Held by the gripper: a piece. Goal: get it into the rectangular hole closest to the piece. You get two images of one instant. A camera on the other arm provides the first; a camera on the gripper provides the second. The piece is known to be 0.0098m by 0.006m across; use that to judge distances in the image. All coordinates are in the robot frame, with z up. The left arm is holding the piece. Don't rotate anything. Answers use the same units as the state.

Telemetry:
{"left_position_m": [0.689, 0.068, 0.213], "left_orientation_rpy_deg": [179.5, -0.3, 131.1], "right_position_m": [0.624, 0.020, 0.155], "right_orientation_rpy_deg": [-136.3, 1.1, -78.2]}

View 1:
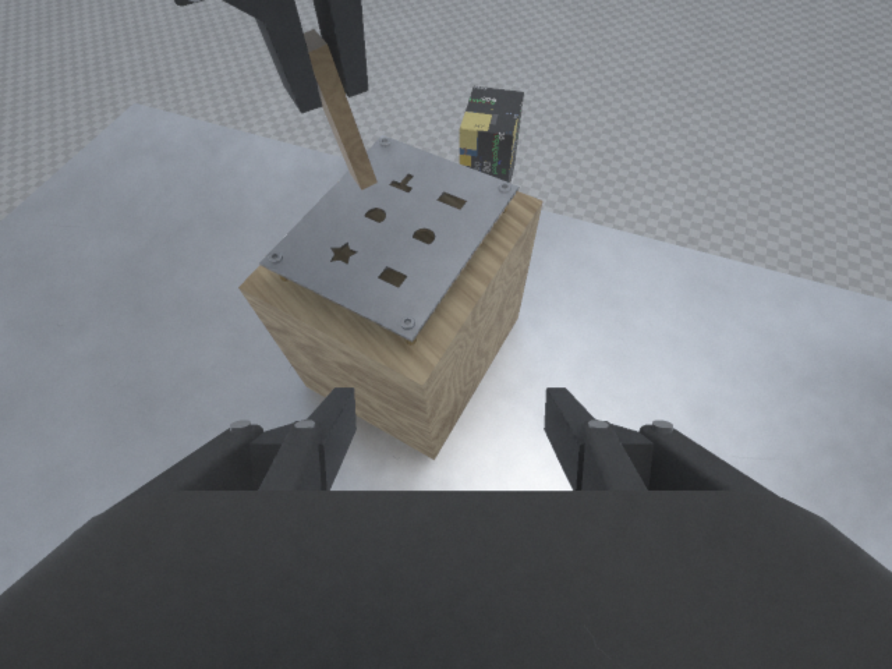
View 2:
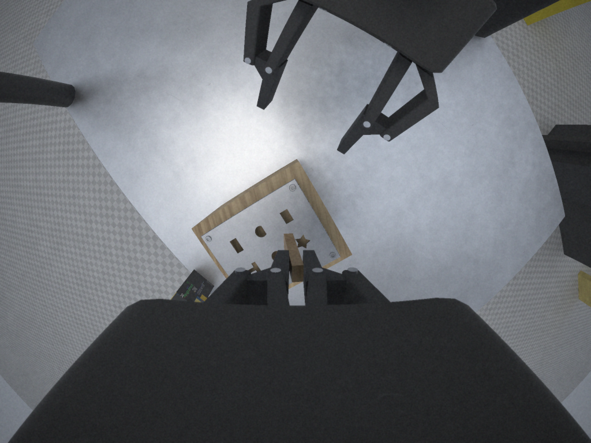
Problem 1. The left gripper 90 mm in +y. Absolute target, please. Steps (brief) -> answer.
Now at [0.689, 0.068, 0.213]
Move by [0.000, 0.090, 0.000]
x: 0.689 + 0.000 = 0.689
y: 0.068 + 0.090 = 0.158
z: 0.213 + 0.000 = 0.213
Answer: [0.689, 0.158, 0.213]
